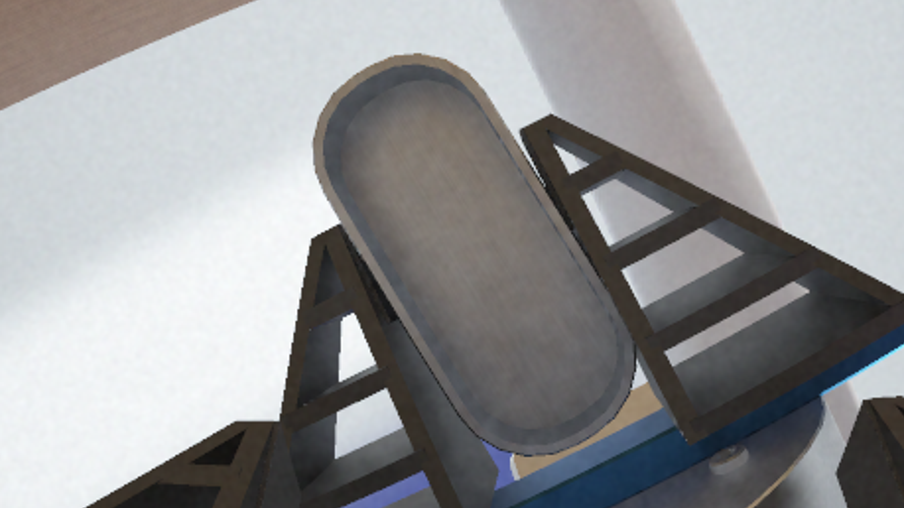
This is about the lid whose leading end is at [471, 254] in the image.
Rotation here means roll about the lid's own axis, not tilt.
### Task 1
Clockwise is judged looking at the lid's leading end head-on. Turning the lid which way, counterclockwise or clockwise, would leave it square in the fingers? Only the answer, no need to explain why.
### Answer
clockwise

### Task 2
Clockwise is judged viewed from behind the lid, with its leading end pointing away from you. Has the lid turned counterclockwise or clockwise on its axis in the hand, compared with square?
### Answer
clockwise

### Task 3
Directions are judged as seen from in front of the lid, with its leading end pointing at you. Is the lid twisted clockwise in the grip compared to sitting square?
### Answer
no

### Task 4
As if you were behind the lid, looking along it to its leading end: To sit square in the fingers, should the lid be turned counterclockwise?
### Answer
yes

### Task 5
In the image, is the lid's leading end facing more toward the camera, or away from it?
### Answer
toward
